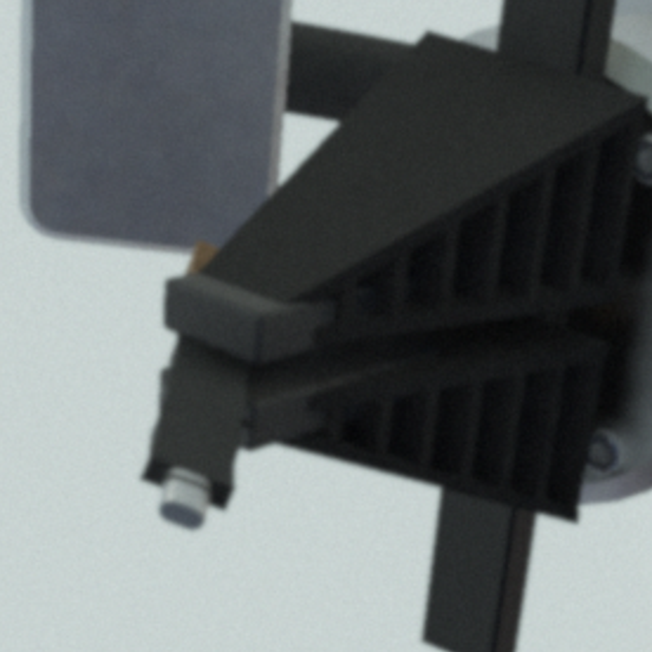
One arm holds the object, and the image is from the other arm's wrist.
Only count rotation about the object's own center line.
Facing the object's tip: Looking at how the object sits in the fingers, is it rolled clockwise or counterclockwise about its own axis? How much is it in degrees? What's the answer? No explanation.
17° clockwise

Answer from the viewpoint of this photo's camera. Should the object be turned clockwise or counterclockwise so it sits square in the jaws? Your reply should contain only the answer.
counterclockwise

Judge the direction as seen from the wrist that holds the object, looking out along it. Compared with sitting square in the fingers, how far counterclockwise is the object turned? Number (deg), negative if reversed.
17
